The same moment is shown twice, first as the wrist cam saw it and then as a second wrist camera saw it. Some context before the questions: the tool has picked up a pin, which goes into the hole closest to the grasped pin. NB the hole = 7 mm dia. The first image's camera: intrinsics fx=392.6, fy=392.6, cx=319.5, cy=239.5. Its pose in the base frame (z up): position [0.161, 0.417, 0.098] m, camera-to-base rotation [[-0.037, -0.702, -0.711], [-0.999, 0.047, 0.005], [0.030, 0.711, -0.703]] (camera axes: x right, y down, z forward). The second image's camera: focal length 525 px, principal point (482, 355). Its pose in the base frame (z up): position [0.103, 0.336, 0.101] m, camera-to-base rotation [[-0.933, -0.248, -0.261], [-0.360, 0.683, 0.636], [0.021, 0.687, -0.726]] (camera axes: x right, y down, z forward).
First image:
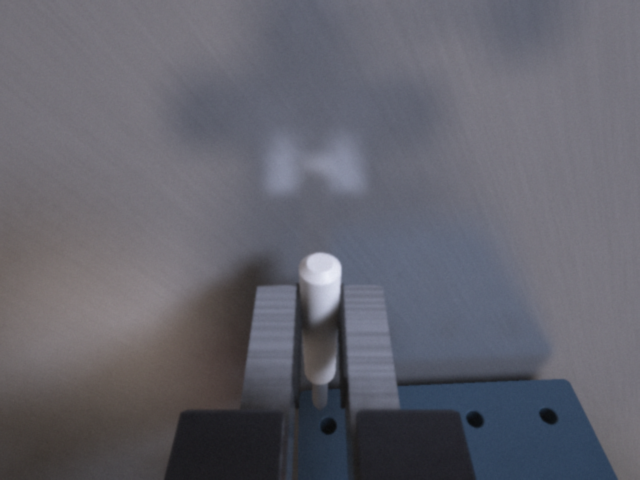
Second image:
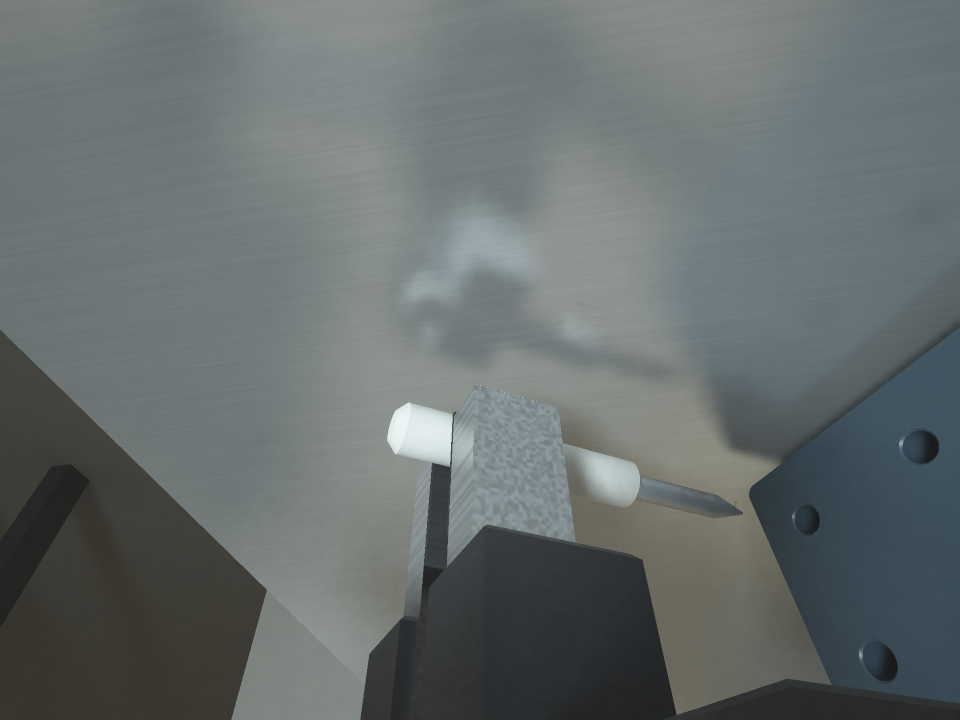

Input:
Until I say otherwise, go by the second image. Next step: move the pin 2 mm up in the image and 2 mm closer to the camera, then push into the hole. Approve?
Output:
Yes. It's already straight, so go ahead.
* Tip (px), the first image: (320, 409)
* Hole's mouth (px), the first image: (327, 425)
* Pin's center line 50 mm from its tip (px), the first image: (320, 344)
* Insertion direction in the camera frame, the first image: [0.04, 0.70, 0.71]
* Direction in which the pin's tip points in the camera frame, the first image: [0.00, 0.71, 0.70]
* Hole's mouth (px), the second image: (805, 519)
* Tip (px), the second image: (741, 513)
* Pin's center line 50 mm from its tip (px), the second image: (561, 467)
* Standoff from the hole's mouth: 17 mm
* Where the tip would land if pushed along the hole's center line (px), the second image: (797, 525)
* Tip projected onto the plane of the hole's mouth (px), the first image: (321, 425)
